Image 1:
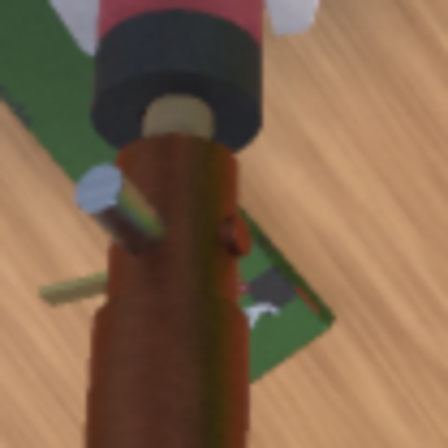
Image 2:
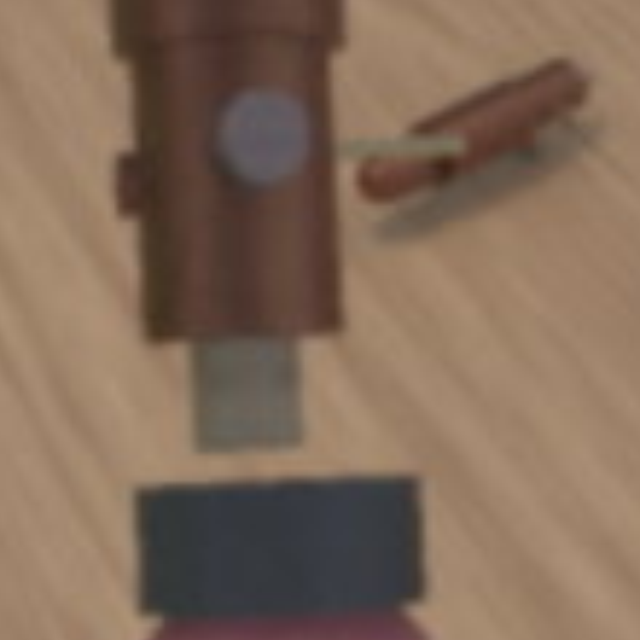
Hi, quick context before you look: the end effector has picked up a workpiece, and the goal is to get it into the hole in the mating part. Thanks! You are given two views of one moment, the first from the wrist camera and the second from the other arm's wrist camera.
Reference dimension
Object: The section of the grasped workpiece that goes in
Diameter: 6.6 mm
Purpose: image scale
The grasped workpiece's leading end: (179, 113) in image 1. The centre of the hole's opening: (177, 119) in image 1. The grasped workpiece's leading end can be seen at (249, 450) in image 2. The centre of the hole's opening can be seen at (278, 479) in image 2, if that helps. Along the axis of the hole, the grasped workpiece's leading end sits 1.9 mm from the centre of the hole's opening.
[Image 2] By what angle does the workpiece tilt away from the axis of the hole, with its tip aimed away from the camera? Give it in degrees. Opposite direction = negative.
2
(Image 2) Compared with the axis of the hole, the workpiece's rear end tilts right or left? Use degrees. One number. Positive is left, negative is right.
1
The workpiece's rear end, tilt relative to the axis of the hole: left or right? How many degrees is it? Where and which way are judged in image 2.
left, 1°
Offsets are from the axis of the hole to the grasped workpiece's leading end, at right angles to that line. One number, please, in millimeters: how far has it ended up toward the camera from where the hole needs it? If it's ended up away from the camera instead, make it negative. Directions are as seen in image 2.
+3.6 mm
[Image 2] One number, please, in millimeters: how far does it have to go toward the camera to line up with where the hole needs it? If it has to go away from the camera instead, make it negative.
-3.6 mm
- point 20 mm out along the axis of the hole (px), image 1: (170, 294)
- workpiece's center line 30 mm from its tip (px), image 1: (168, 388)
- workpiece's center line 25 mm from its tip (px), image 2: (228, 30)
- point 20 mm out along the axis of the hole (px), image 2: (264, 151)
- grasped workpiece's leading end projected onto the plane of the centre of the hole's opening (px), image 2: (251, 481)
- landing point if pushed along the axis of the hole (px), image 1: (179, 98)
